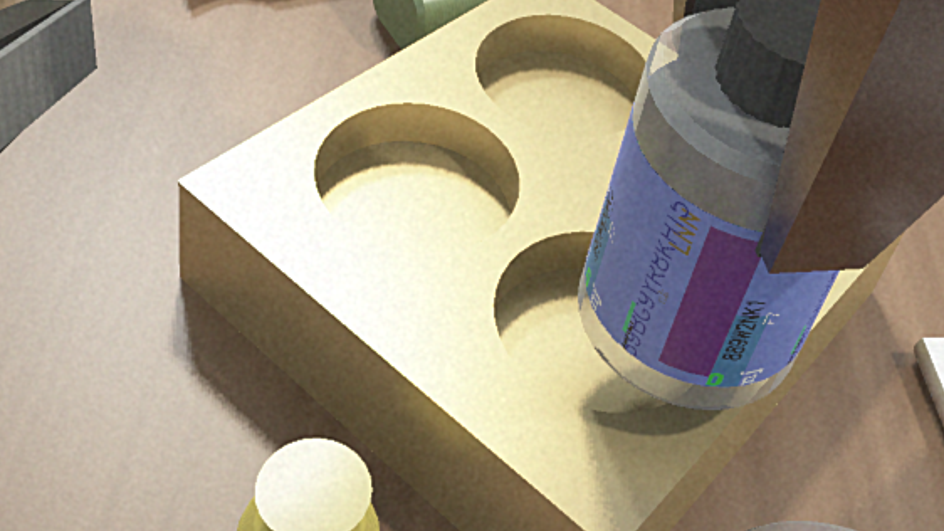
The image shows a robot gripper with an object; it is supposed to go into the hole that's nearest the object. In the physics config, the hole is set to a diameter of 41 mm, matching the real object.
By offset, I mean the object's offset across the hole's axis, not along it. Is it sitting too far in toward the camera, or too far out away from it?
Too far in toward the camera
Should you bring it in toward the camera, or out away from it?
Out away from it
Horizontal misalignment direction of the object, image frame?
right
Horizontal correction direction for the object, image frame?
left
